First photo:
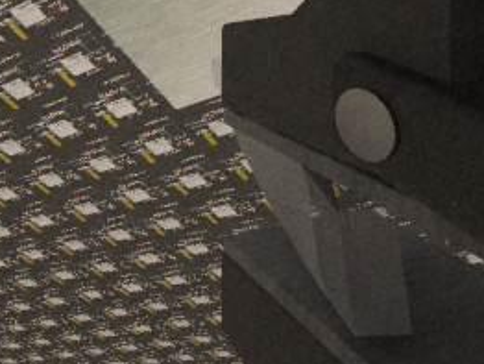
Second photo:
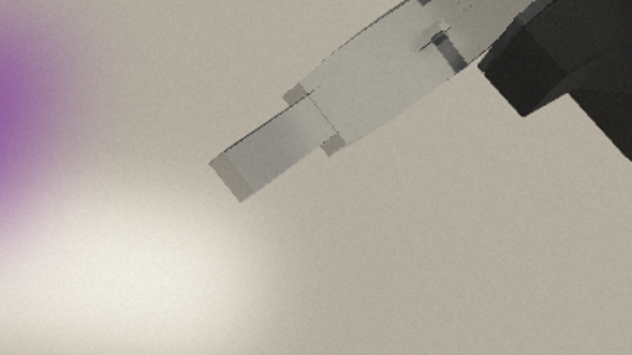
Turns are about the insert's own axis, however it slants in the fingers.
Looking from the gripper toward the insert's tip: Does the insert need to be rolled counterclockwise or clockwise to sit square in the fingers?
clockwise
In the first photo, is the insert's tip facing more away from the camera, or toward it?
away
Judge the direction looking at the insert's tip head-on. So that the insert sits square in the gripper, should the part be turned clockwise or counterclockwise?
counterclockwise
